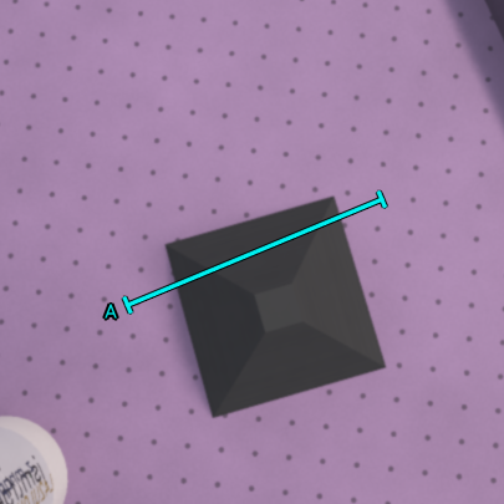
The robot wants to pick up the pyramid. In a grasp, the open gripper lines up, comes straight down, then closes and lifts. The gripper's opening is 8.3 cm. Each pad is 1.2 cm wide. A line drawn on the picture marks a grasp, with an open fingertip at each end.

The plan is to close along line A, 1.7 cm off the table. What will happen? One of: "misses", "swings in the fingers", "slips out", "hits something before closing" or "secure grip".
slips out
